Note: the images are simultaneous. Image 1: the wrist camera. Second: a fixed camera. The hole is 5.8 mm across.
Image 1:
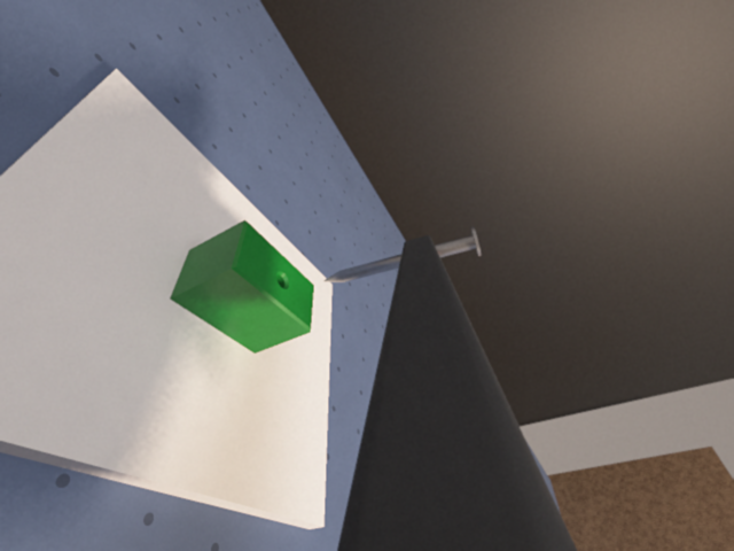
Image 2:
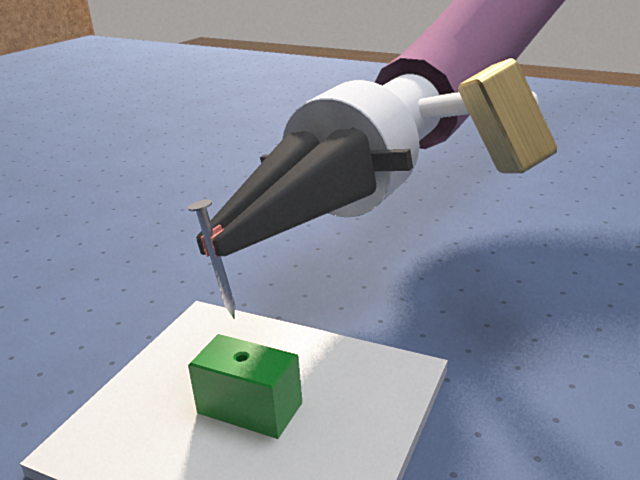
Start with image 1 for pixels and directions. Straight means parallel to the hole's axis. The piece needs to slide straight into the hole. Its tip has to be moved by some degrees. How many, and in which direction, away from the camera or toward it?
6 degrees, away from the camera.
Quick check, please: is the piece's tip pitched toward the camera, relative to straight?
Yes
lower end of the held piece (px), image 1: (324, 280)
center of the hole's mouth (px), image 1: (282, 280)
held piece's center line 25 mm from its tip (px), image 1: (384, 265)
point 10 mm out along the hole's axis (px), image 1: (302, 271)
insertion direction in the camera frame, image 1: [-0.87, 0.36, 0.35]
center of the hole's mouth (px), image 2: (241, 356)
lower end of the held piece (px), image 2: (234, 318)
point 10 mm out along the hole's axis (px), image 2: (239, 340)
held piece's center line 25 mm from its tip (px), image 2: (220, 273)
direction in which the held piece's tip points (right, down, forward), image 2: [0.21, 0.90, 0.39]
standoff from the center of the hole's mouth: 0.0177 m
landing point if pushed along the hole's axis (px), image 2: (238, 348)
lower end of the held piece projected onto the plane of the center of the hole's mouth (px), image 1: (288, 296)
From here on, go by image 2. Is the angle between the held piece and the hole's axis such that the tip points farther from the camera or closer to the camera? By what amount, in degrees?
7° closer
